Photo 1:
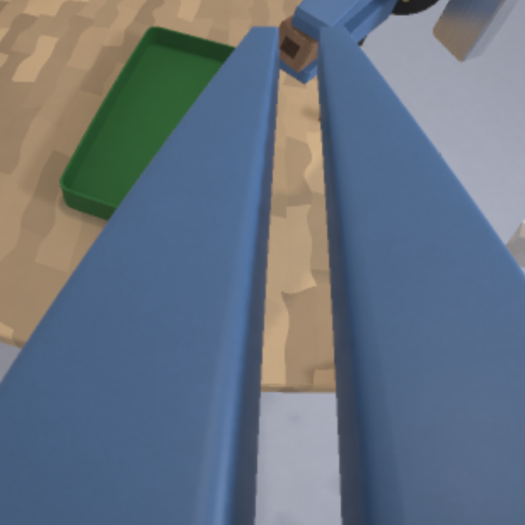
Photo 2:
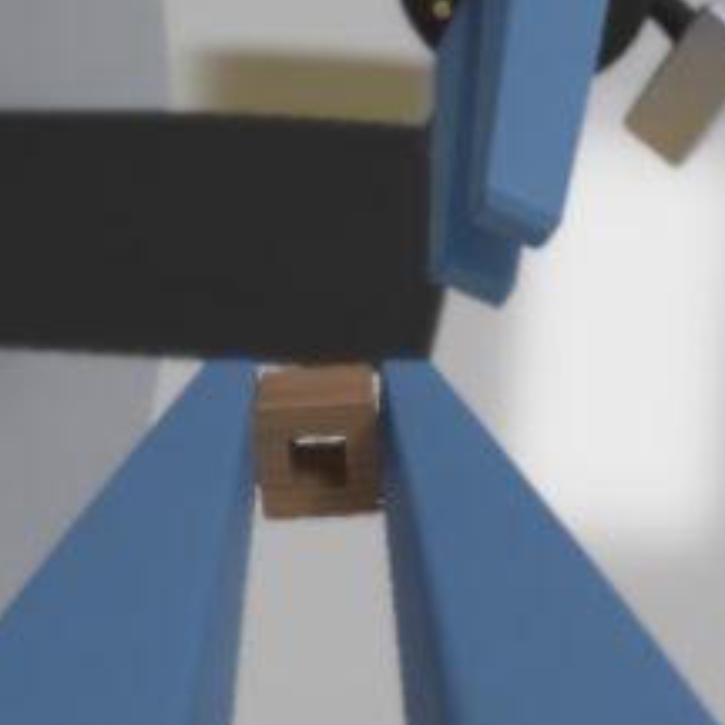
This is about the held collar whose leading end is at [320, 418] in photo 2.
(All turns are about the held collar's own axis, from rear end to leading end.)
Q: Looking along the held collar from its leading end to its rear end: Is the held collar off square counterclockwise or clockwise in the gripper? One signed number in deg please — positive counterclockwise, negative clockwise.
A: -4.4
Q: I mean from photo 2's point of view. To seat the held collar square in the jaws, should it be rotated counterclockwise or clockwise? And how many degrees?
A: Clockwise, 4.4°
